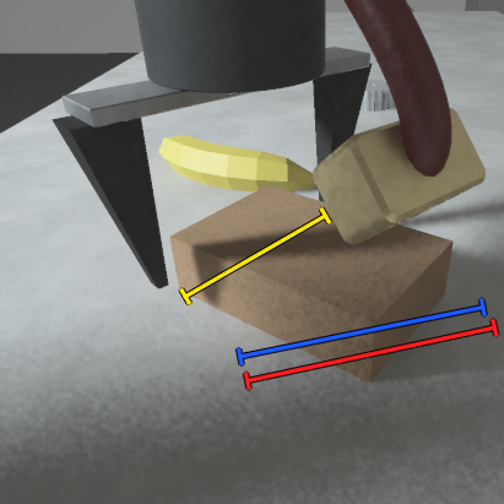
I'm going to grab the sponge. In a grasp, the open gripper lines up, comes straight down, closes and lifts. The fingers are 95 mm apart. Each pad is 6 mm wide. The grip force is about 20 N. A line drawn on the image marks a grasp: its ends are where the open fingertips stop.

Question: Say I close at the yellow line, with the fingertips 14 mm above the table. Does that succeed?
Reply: Yes.
